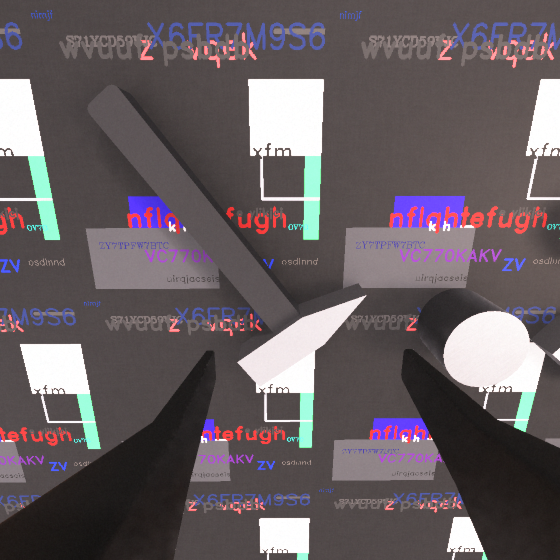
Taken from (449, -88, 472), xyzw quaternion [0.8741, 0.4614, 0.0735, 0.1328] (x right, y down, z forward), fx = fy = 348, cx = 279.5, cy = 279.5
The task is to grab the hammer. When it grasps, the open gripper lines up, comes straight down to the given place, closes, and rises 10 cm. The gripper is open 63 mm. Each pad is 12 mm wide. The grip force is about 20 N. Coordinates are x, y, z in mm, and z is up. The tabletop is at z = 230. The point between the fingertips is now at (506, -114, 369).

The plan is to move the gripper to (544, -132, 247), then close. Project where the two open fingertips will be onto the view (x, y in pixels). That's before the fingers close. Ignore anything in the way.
(257, 325) and (346, 324)

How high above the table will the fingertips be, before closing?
17 mm

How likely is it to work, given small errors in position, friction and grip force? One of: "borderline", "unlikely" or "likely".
unlikely
